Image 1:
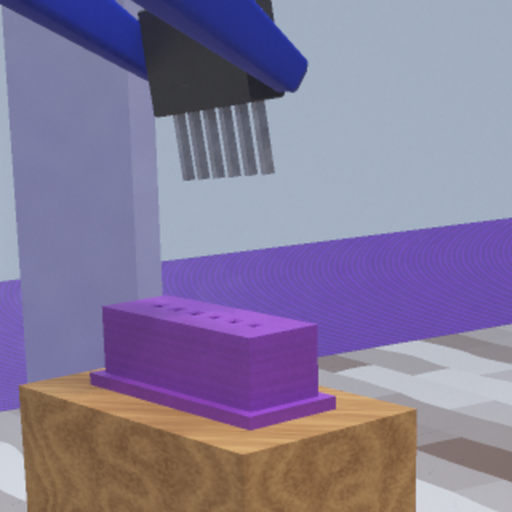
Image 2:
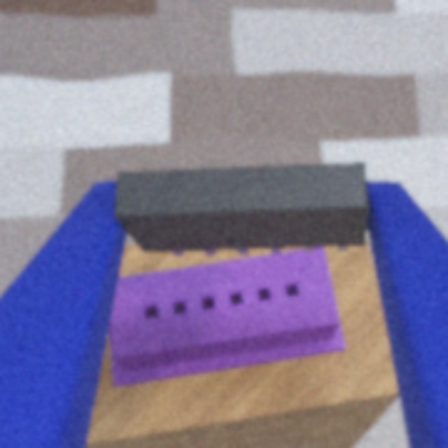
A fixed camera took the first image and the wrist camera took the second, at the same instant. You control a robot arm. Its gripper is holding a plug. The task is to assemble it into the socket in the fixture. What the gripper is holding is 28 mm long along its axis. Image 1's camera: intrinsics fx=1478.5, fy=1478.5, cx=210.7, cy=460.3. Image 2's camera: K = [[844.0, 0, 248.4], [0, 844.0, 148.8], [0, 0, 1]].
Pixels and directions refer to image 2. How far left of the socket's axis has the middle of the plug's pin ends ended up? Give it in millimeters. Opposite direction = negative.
-6.4
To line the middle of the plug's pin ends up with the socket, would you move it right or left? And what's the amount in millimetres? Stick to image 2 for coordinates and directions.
6.4 mm left
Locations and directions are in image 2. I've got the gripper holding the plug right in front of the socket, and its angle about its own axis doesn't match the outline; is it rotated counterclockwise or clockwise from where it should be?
It's rotated 9° clockwise from where it should be.
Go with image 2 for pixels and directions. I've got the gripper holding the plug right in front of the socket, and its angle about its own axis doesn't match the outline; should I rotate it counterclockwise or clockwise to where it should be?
Rotate it 9° counterclockwise.
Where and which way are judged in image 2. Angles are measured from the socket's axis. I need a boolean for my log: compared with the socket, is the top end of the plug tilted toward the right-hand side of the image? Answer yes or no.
no
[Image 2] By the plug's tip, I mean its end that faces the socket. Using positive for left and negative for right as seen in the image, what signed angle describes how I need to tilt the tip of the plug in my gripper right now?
6°
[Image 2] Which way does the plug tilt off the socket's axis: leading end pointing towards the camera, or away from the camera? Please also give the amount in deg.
4 degrees away
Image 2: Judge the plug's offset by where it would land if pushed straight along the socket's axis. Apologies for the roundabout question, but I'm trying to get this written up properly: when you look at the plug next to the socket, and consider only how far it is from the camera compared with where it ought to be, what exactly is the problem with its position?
It's too far from the camera
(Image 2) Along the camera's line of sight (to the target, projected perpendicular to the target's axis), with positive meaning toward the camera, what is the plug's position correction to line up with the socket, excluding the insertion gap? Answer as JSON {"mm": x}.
{"mm": 1.2}
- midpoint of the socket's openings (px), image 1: (205, 314)
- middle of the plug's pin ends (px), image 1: (226, 177)
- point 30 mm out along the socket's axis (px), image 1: (198, 132)
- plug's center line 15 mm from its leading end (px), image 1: (212, 82)
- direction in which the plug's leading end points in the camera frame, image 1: [0.16, 0.96, 0.23]
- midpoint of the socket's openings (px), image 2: (222, 300)
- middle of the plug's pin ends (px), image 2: (260, 249)
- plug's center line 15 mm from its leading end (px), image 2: (250, 220)
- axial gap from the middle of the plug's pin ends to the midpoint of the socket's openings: 23.2 mm
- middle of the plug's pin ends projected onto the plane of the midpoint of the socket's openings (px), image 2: (257, 293)
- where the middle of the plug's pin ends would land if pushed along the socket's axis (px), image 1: (231, 319)
